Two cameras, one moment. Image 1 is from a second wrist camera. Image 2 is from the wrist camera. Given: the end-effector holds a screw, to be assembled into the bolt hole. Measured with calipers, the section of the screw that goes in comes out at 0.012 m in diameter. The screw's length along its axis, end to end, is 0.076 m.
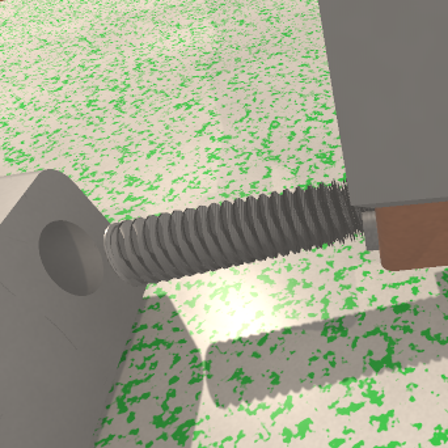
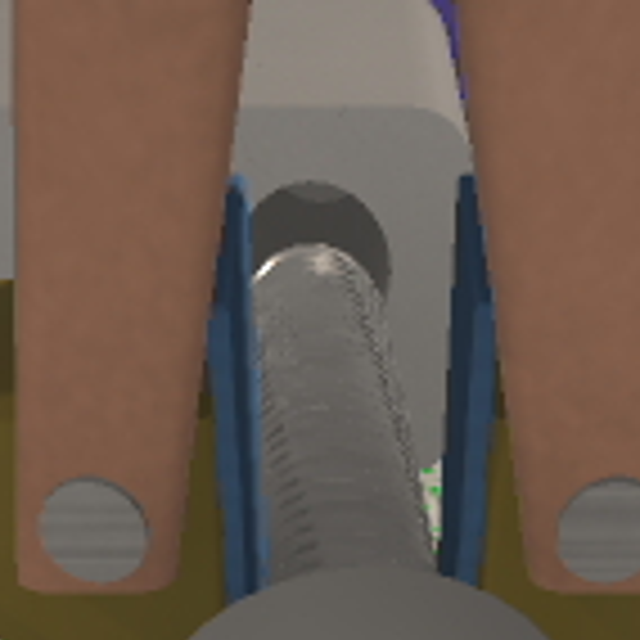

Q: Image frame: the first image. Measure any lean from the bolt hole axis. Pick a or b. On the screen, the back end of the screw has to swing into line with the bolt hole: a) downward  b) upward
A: a
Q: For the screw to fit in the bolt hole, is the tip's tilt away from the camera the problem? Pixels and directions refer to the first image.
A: No
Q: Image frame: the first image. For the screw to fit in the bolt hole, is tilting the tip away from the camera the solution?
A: Yes
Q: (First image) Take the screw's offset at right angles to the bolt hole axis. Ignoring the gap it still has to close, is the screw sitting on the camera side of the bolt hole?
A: No
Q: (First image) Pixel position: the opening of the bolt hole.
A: x=74, y=258
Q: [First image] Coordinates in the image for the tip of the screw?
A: x=126, y=255
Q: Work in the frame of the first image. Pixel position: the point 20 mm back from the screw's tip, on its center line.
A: x=238, y=232
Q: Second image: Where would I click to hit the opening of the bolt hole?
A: x=312, y=272
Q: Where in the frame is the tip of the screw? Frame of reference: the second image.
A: x=311, y=323
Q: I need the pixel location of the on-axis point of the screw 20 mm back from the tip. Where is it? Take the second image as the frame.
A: x=322, y=423
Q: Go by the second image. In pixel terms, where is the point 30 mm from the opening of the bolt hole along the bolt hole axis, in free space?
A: x=303, y=417
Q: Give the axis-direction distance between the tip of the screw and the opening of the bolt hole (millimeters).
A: 8
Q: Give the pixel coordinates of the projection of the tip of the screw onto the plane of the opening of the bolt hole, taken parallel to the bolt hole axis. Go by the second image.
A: x=313, y=288
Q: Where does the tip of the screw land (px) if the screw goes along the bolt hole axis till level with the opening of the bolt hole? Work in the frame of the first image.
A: x=79, y=263
